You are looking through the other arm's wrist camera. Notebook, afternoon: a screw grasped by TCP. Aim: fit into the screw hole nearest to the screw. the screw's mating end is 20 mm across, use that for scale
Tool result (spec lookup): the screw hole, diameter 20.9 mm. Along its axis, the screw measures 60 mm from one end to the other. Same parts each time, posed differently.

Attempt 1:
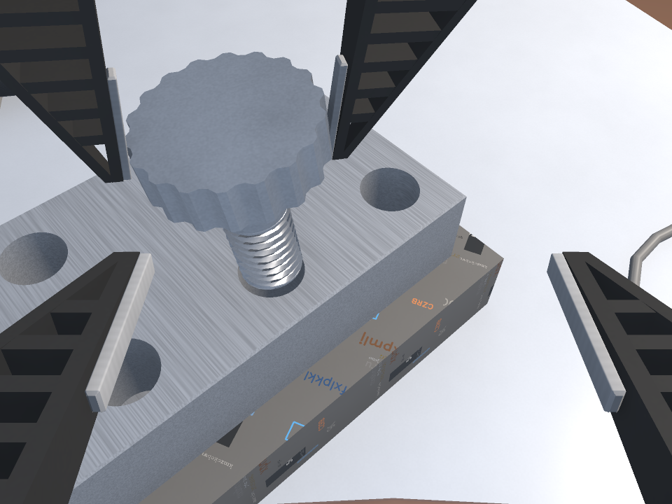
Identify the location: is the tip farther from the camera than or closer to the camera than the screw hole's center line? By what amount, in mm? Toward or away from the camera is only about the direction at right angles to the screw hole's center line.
0.1 mm farther
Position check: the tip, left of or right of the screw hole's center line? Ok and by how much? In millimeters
0.3 mm right
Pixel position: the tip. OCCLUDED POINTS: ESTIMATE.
[271, 264]

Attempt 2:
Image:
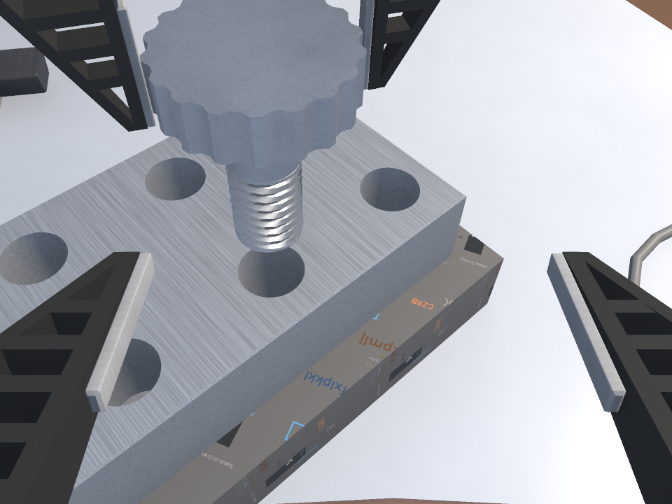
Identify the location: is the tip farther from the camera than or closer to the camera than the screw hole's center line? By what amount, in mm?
0.0 mm
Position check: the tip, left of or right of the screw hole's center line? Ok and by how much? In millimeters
0.4 mm right
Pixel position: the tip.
[269, 227]

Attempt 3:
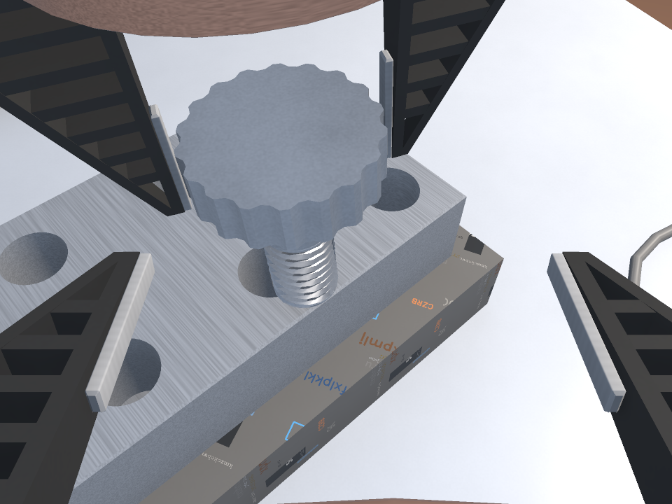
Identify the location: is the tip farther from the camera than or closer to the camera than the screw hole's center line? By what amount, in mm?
8.6 mm closer
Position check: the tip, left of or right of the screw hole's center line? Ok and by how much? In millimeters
10.1 mm right
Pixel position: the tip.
[305, 281]

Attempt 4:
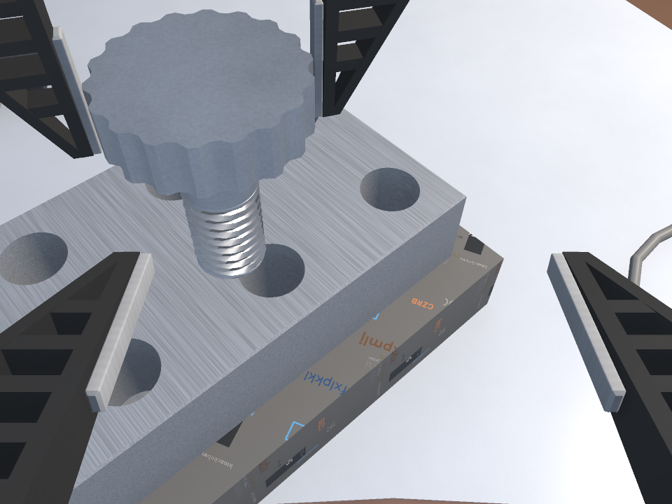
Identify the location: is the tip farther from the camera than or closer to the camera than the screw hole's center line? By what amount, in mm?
5.8 mm closer
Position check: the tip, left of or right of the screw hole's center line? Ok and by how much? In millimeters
11.0 mm left
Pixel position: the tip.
[231, 252]
